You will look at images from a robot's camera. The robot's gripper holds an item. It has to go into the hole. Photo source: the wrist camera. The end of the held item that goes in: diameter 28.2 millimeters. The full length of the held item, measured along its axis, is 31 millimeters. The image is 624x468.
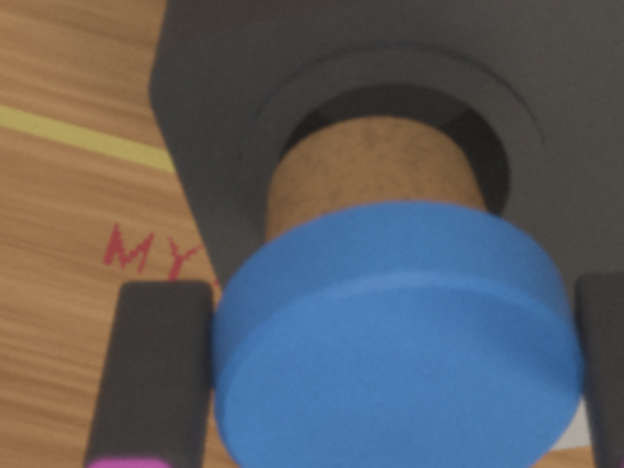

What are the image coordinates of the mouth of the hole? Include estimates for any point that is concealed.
(393, 182)

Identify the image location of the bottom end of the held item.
(371, 194)

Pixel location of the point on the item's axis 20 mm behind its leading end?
(389, 322)

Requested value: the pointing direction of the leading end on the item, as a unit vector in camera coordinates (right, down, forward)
[-0.09, -0.58, 0.81]

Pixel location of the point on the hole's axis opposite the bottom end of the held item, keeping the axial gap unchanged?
(393, 193)

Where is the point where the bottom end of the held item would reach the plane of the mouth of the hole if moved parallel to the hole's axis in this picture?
(371, 182)

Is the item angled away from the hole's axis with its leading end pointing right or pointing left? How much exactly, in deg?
6 deg left

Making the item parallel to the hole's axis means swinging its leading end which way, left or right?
Right

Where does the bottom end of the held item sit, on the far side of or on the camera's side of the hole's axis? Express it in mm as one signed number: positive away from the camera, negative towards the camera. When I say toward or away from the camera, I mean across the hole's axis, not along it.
0

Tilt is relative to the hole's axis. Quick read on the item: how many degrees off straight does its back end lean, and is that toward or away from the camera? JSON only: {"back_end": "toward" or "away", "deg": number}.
{"back_end": "away", "deg": 9}
